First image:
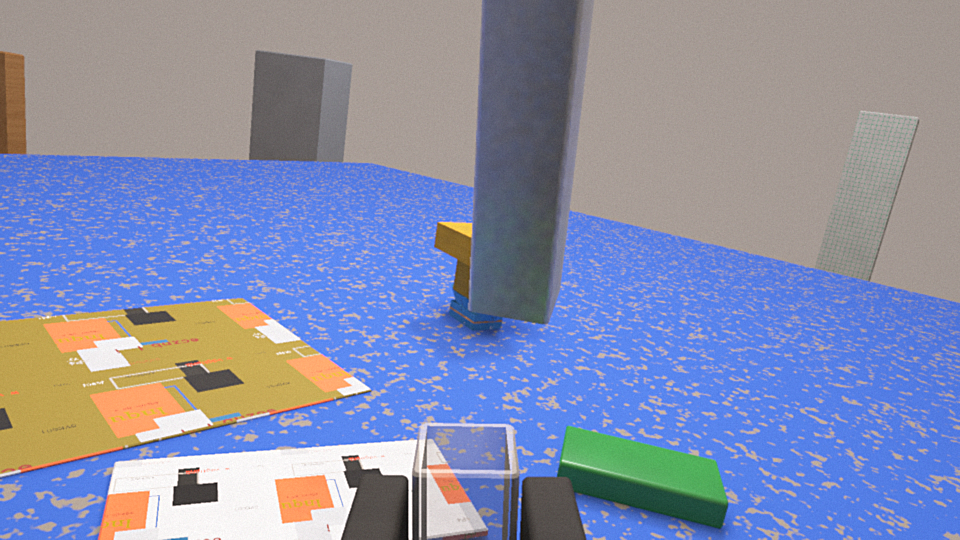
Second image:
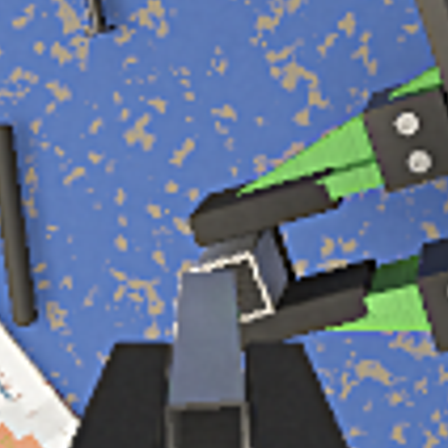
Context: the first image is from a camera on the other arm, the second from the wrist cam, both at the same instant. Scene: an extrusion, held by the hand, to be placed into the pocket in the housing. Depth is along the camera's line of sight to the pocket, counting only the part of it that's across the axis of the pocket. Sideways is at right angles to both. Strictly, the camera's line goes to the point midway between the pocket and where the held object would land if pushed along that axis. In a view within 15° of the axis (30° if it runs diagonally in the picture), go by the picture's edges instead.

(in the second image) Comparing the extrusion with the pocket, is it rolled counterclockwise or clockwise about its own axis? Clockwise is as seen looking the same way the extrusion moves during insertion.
clockwise

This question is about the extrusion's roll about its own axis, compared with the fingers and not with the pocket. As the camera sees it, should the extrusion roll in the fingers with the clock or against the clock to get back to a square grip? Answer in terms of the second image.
with the clock

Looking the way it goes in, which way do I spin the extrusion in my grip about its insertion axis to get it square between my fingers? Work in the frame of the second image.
Clockwise

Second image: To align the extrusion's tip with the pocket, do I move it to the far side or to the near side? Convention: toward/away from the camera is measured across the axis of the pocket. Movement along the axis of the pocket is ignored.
far side

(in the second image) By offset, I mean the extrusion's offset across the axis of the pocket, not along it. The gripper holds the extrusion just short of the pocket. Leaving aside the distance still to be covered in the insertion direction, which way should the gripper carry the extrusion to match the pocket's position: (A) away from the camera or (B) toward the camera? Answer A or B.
A

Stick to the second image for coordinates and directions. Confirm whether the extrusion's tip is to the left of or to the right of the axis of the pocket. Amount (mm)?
left, 3.2 mm

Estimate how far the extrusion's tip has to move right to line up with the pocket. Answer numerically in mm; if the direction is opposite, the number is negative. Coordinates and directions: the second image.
+3.2

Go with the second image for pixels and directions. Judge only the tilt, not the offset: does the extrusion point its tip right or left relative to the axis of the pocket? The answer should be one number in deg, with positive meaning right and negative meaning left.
-7

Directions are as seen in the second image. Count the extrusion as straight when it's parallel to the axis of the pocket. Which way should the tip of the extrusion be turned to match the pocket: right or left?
Right

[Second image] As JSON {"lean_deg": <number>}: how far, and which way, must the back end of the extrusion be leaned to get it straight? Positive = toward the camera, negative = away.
{"lean_deg": -10}

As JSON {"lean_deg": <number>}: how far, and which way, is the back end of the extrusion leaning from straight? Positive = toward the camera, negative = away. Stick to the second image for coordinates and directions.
{"lean_deg": 10}
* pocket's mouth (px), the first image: x=466, y=446
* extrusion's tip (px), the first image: x=515, y=298
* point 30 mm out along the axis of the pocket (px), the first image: x=470, y=233
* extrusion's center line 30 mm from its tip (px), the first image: x=536, y=51
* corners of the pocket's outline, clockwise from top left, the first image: x=427, y=425, x=505, y=426, x=510, y=470, x=421, y=469
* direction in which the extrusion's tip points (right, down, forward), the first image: [-0.05, 0.89, 0.46]
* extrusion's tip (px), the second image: x=208, y=297
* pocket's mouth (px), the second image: x=231, y=291
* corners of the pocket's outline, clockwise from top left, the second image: x=195, y=272, x=248, y=257, x=267, y=309, x=214, y=324
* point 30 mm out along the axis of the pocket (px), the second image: x=201, y=343
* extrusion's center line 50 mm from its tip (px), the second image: x=208, y=380
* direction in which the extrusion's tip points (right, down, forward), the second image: [0.00, -0.20, 0.98]
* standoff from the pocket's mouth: 22.1 mm
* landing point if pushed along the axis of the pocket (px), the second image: x=230, y=262
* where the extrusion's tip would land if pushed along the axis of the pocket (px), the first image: x=509, y=454
